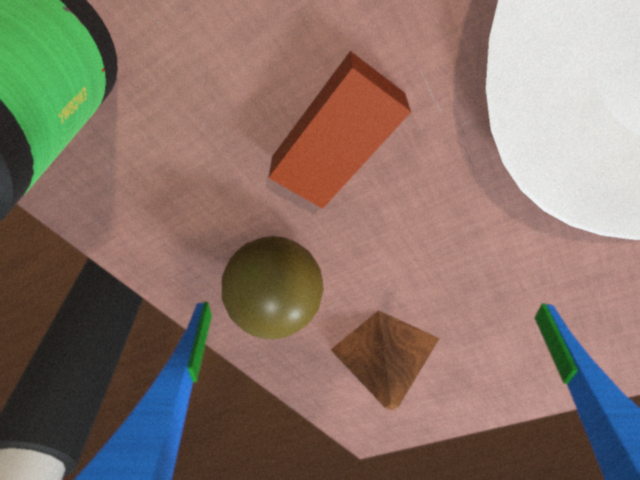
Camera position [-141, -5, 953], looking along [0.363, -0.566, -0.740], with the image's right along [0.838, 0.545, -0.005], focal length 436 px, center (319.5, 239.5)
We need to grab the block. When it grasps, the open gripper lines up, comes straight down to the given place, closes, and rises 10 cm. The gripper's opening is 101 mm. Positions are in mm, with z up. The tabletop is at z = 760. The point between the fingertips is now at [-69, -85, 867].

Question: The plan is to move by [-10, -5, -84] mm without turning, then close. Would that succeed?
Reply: No

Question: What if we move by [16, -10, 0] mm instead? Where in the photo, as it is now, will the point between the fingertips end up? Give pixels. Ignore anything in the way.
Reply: [393, 341]

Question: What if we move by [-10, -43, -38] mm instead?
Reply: [284, 283]

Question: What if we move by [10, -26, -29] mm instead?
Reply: [346, 295]

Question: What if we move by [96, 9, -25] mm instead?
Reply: [563, 331]
